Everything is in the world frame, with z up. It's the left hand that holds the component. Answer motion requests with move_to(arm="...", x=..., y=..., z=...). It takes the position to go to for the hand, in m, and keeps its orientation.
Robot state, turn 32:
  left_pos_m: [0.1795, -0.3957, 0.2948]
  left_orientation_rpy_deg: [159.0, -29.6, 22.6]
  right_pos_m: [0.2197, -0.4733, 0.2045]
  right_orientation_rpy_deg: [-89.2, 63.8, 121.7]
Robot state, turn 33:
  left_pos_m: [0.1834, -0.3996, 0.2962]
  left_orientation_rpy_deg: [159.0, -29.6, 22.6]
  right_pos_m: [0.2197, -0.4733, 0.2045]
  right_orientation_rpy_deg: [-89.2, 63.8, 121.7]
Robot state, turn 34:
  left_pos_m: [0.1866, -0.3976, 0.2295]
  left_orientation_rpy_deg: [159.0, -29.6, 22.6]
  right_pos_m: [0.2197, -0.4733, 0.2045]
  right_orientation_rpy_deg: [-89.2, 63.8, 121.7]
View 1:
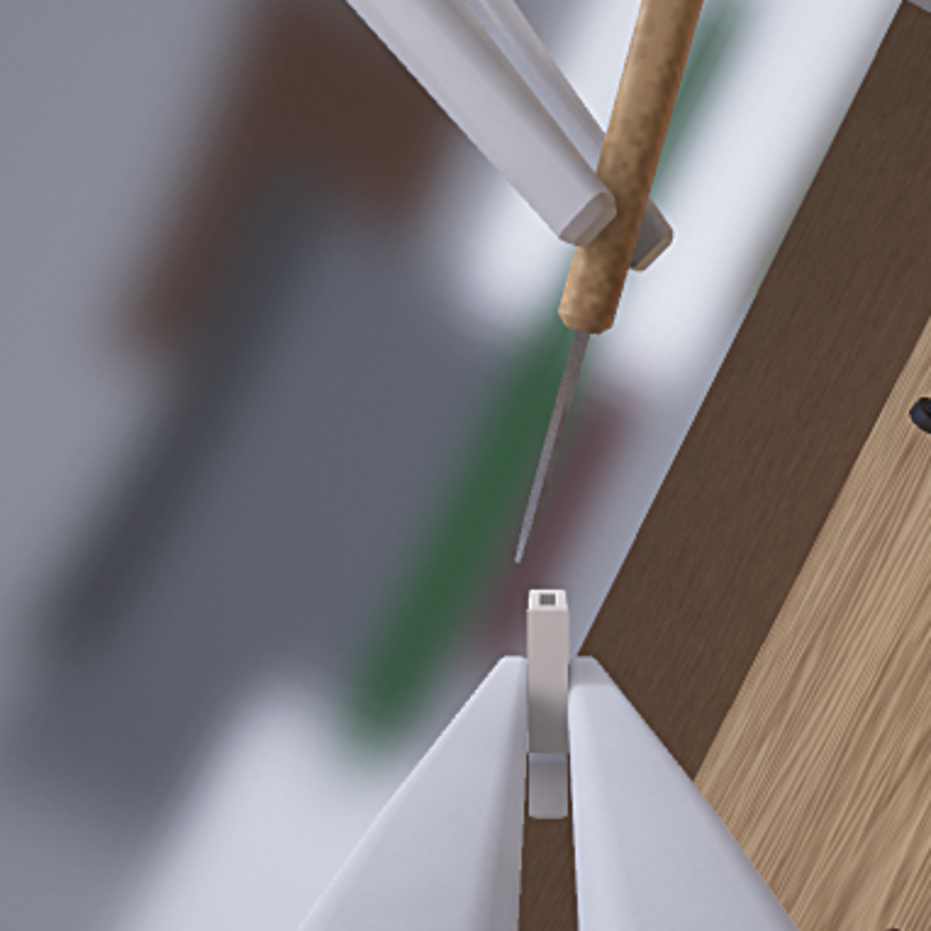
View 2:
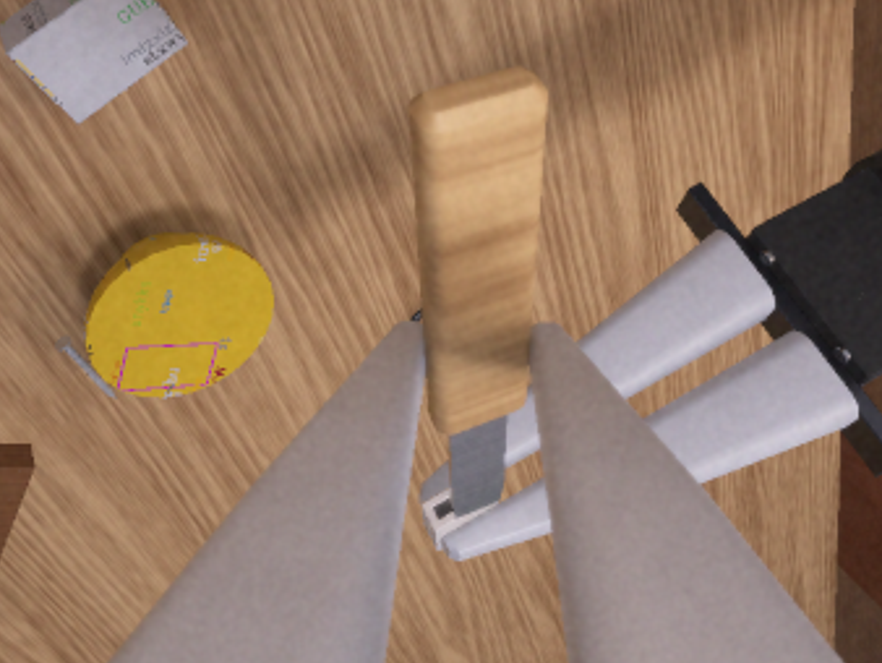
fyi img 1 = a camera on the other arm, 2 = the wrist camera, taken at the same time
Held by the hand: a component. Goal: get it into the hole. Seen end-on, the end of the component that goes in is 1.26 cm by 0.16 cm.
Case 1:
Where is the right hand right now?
[0.2197, -0.4733, 0.2045]
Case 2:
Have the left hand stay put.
move_to(arm="left", x=0.1866, y=-0.3976, z=0.2295)
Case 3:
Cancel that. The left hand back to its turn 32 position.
move_to(arm="left", x=0.1795, y=-0.3957, z=0.2948)
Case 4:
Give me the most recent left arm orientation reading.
[159.0, -29.6, 22.6]
